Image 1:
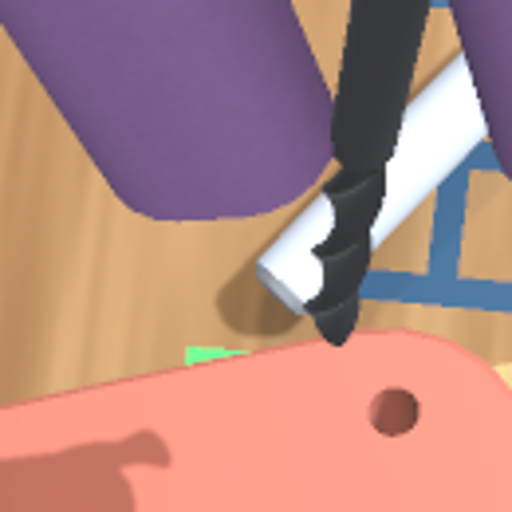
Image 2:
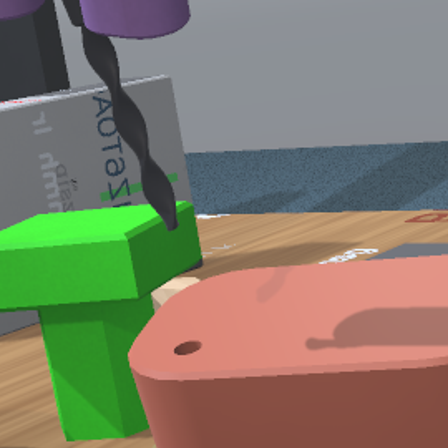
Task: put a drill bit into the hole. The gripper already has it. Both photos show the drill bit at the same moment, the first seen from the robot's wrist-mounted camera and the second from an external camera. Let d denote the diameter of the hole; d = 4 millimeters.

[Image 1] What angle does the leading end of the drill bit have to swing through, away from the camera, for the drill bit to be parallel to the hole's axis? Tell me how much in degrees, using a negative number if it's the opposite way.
-4
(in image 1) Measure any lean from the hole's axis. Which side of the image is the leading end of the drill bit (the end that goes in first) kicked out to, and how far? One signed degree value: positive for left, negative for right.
9°
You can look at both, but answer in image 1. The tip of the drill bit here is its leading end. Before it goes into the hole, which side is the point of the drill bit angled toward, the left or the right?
It's angled toward the left.
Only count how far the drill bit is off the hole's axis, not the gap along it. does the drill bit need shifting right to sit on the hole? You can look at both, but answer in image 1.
yes
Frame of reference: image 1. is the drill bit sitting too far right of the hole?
no
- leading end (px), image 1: [328, 323]
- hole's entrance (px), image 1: [393, 411]
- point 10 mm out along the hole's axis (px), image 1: [383, 362]
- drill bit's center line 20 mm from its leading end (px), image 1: [351, 202]
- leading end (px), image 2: [173, 226]
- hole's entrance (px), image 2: [187, 347]
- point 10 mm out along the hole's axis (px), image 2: [168, 283]
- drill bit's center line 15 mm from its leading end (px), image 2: [128, 119]
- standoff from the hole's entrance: 18 mm
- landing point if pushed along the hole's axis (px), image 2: [208, 347]
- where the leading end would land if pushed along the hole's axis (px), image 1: [352, 417]
